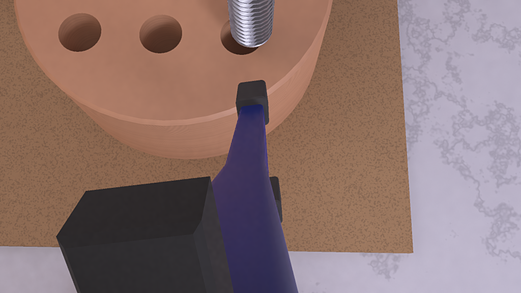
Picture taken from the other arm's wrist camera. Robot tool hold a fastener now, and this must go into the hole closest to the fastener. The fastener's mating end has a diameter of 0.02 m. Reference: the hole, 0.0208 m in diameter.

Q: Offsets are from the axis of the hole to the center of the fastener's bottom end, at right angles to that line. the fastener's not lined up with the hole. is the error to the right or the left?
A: to the right
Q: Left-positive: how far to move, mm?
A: 5 mm
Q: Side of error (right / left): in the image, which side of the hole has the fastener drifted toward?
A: Right
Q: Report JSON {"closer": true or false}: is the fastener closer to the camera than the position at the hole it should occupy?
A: {"closer": true}
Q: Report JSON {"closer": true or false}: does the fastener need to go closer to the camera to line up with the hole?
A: {"closer": false}
